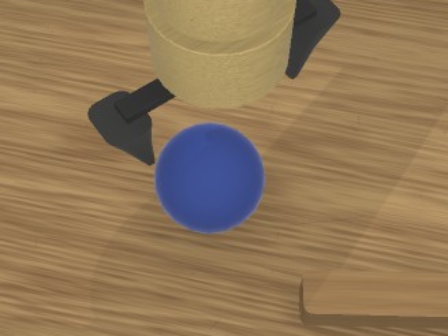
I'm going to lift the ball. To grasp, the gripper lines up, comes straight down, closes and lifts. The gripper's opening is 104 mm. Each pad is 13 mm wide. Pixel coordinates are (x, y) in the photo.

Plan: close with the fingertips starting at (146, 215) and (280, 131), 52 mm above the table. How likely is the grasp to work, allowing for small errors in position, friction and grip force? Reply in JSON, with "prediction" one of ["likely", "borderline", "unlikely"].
{"prediction": "borderline"}
